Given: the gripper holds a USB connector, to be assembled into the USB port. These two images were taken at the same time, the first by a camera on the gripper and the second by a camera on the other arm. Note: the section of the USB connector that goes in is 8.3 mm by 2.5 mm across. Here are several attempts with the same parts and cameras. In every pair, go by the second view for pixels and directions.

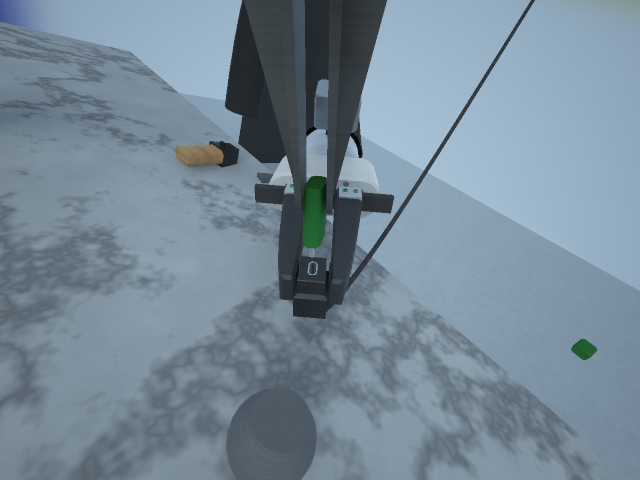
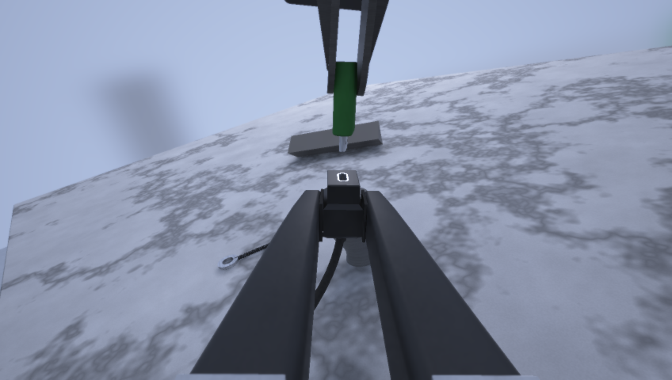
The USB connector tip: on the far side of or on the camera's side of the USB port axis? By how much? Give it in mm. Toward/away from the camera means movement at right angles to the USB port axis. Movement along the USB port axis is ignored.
2.5 mm to the far side
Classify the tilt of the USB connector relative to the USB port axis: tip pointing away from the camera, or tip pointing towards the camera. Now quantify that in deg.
0 deg
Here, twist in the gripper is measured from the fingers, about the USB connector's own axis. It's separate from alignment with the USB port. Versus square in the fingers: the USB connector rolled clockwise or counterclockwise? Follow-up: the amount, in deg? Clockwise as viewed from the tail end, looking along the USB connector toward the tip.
11 deg clockwise
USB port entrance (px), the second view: (342, 177)
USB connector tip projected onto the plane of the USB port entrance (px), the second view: (342, 175)

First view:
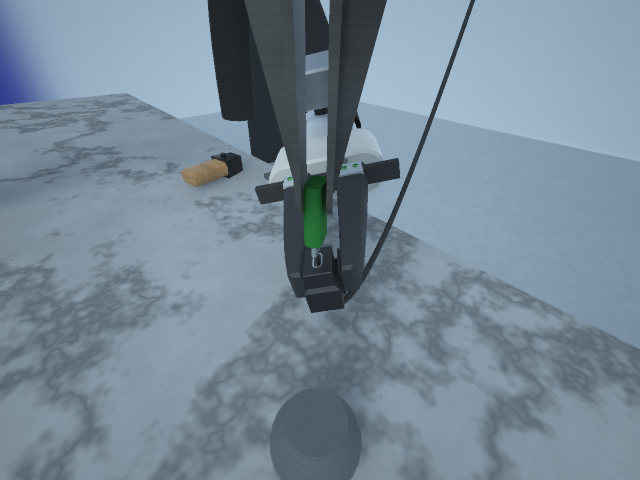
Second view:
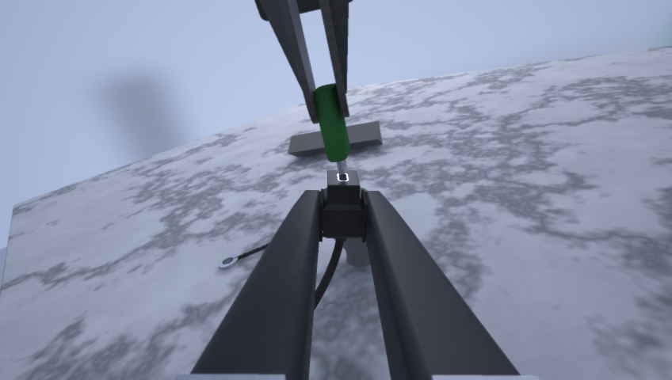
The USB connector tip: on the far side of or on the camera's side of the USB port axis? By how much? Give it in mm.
1.5 mm to the camera's side
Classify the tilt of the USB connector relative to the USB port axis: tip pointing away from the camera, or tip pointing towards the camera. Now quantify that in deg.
4 deg away
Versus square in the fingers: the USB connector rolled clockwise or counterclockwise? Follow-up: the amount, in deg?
11 deg clockwise
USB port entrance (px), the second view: (342, 177)
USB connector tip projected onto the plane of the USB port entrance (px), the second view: (342, 178)

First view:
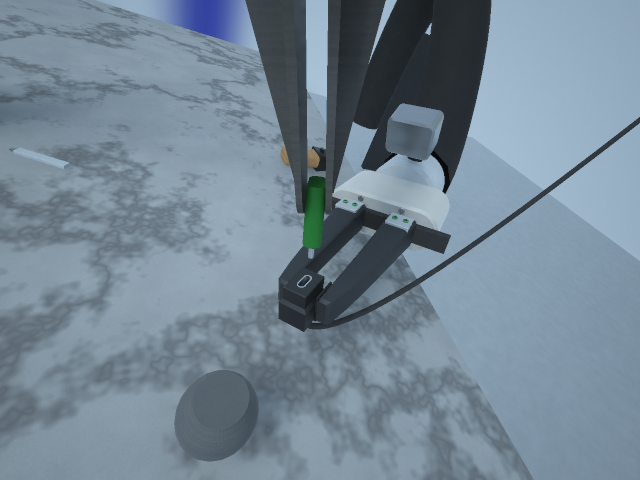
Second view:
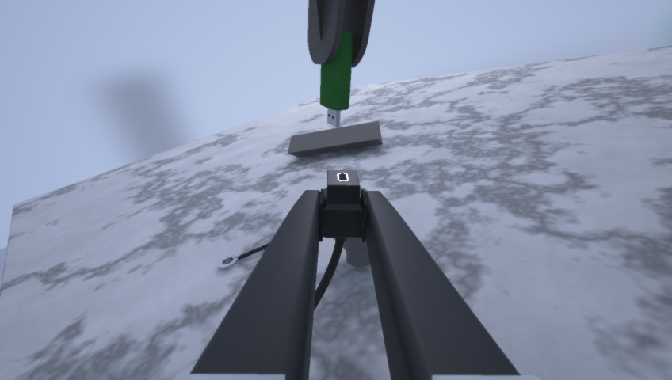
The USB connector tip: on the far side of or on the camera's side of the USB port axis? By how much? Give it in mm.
3.4 mm to the far side
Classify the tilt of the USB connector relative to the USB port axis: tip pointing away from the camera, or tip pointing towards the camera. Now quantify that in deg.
3 deg away
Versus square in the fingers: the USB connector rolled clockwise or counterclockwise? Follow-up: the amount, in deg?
0 deg
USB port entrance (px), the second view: (342, 177)
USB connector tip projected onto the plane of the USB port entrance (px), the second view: (332, 174)

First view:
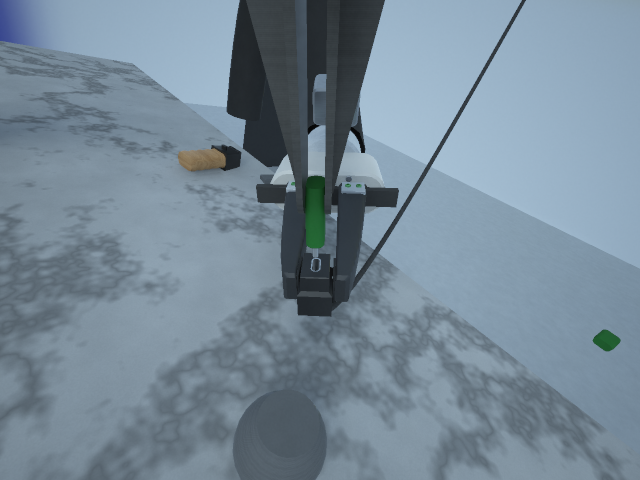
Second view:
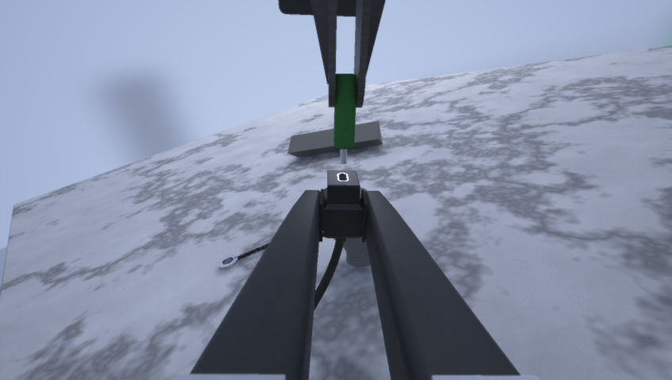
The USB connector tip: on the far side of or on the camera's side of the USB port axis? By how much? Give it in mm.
0.0 mm
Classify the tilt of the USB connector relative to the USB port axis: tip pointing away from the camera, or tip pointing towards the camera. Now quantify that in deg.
0 deg
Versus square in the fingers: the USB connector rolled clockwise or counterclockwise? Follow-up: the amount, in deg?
0 deg
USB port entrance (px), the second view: (342, 177)
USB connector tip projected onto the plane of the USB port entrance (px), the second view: (342, 177)

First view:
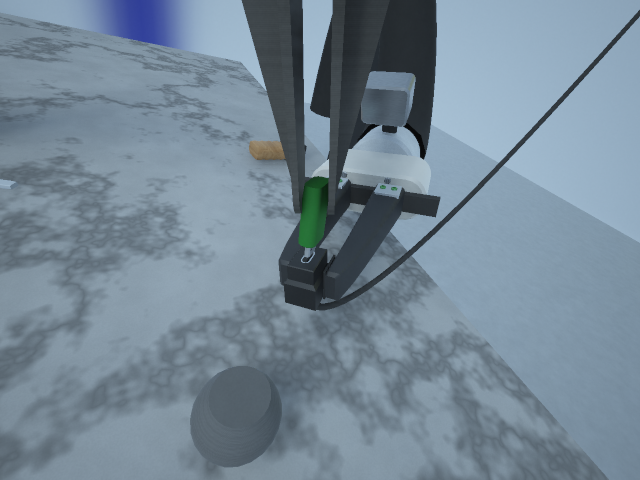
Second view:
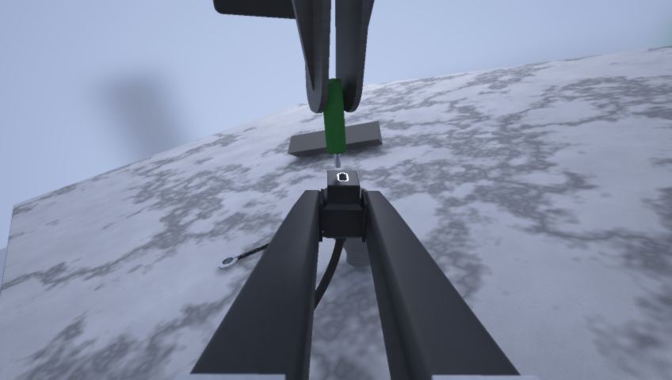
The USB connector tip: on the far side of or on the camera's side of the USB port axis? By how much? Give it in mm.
2.8 mm to the far side
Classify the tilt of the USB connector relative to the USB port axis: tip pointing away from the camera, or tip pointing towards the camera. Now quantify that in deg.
3 deg away
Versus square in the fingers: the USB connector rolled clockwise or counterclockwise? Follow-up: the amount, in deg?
19 deg clockwise
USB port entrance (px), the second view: (342, 177)
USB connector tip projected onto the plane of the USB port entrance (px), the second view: (337, 174)
